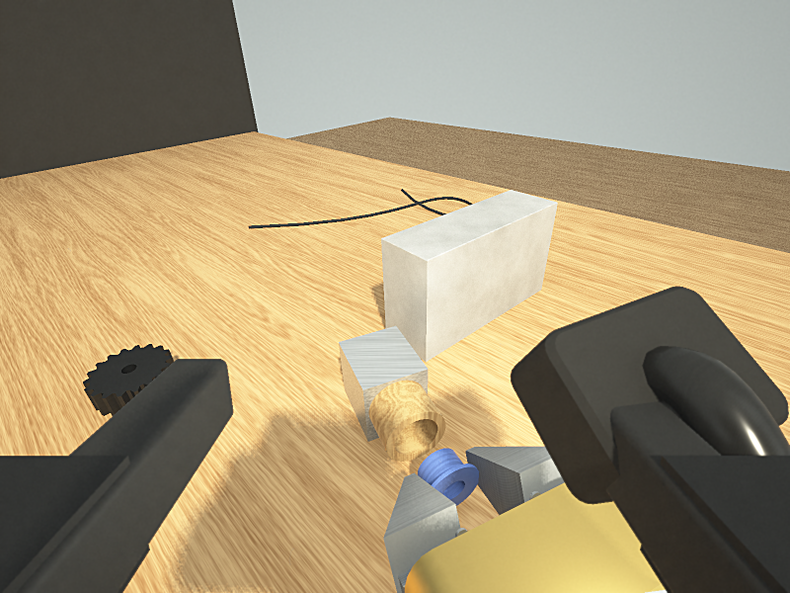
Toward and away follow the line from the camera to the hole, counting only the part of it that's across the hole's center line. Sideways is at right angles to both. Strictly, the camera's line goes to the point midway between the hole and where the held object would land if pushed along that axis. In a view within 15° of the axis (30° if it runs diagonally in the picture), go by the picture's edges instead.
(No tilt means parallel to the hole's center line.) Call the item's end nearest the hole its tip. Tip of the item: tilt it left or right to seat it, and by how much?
Right by 2.8°

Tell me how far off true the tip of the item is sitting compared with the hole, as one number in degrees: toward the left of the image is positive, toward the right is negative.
2.8°

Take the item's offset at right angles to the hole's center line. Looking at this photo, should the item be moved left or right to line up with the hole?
It should be moved left.
